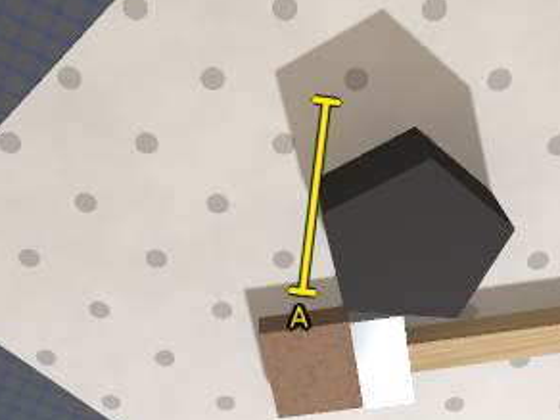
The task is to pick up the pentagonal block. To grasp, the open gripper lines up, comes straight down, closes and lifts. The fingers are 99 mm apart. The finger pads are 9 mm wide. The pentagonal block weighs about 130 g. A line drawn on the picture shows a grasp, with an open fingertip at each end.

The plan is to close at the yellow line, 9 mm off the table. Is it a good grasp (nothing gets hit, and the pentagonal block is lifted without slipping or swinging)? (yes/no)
no
